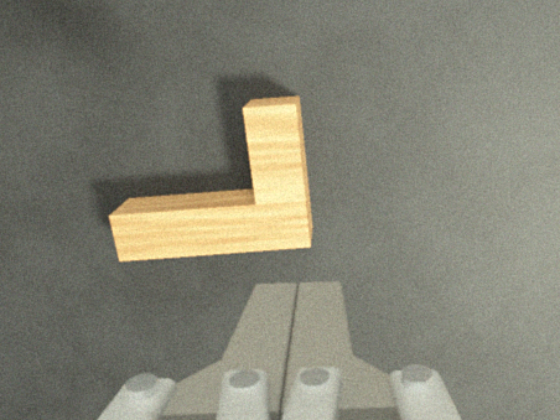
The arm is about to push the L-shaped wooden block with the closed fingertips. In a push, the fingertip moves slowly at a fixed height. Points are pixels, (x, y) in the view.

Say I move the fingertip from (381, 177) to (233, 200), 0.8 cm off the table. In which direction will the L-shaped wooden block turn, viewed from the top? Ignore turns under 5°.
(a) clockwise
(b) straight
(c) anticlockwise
b
